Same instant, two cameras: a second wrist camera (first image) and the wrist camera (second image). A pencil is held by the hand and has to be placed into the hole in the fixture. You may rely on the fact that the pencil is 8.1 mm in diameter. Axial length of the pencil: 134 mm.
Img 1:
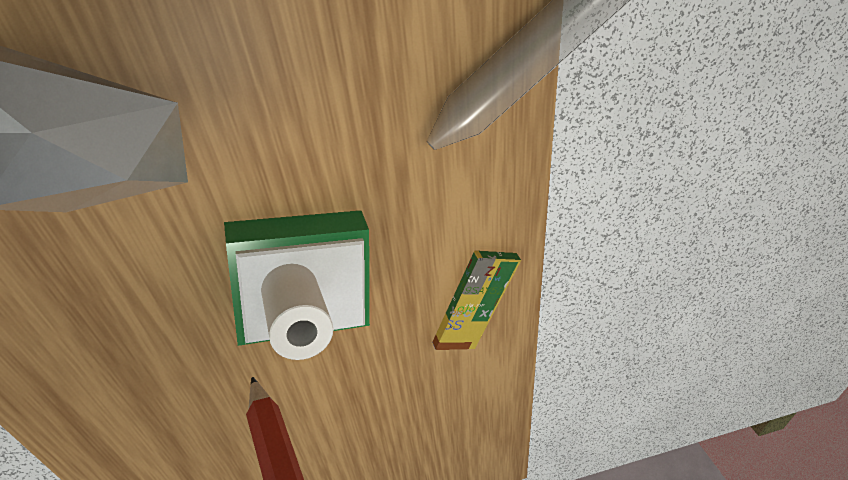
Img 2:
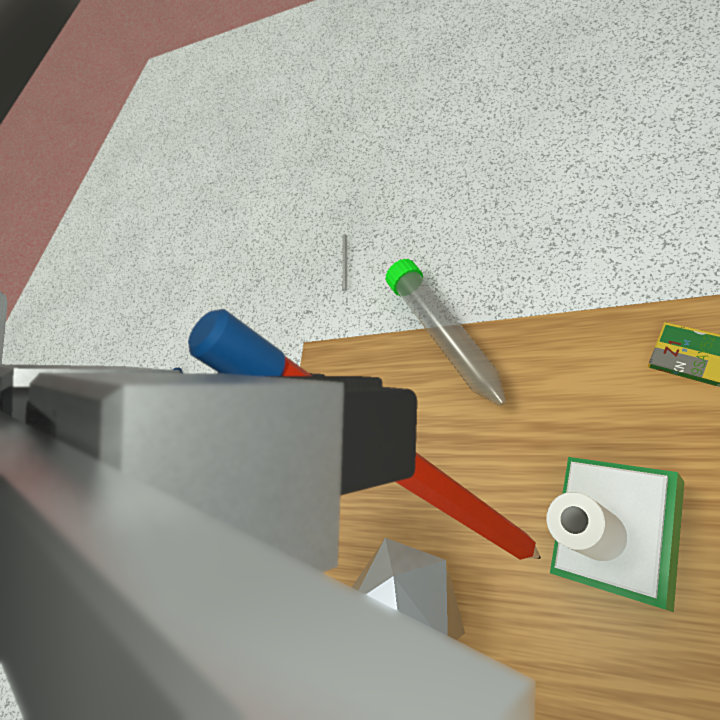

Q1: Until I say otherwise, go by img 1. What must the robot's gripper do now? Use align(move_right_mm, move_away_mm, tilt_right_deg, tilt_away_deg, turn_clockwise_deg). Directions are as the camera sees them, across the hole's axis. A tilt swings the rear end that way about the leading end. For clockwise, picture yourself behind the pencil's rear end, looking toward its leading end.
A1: align(15.9, 3.2, -6, -1, 0)
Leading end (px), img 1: (252, 378)
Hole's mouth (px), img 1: (302, 333)
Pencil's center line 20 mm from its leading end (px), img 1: (267, 425)
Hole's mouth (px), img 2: (574, 519)
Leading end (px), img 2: (539, 557)
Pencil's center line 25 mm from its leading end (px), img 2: (508, 536)
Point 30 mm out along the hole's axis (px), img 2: (543, 501)
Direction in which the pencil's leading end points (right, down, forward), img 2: [0.59, 0.50, 0.63]
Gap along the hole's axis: 21.1 mm
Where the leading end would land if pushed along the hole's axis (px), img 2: (562, 565)
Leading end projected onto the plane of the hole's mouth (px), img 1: (247, 337)
